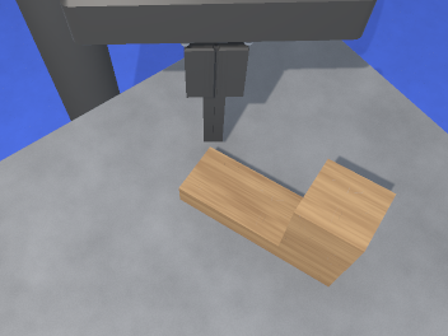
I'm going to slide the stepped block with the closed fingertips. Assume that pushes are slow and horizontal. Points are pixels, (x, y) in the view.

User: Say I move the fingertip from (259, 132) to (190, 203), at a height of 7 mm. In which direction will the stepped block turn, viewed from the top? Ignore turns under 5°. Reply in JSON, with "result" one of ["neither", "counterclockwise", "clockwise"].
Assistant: {"result": "counterclockwise"}
